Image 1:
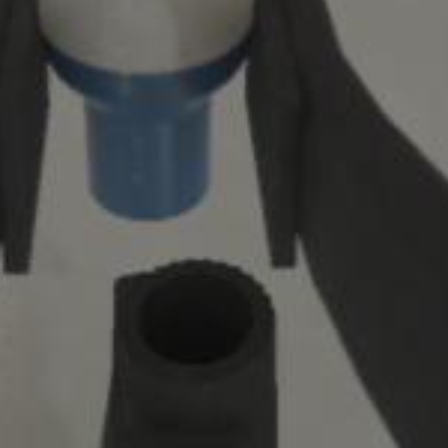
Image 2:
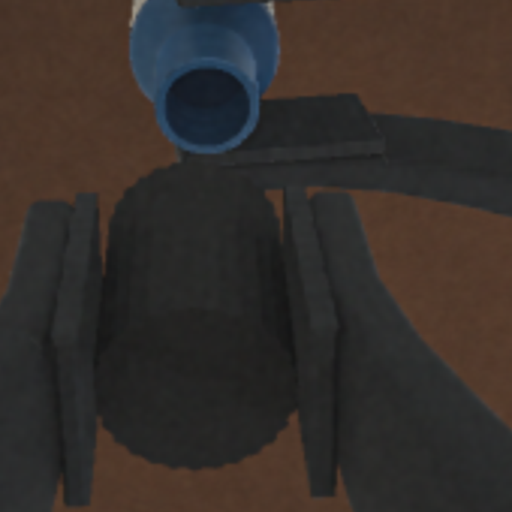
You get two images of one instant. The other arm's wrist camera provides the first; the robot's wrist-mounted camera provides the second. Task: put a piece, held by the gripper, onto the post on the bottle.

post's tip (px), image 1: [149, 180]
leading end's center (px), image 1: [195, 317]
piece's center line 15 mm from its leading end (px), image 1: [201, 403]
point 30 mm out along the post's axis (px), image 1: [152, 374]
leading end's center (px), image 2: [194, 235]
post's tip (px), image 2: [207, 107]
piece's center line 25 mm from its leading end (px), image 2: [194, 386]
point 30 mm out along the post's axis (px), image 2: [212, 226]
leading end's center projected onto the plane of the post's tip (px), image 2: [192, 145]
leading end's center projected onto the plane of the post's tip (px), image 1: [196, 167]
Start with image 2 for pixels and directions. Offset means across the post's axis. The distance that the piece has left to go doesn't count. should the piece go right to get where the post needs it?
yes
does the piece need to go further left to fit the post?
no
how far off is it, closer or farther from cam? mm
farther, 5 mm
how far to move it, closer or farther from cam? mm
closer, 5 mm
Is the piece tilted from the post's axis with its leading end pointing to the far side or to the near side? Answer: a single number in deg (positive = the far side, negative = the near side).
-3
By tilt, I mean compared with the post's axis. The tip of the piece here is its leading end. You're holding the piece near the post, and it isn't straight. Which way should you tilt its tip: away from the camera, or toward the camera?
away
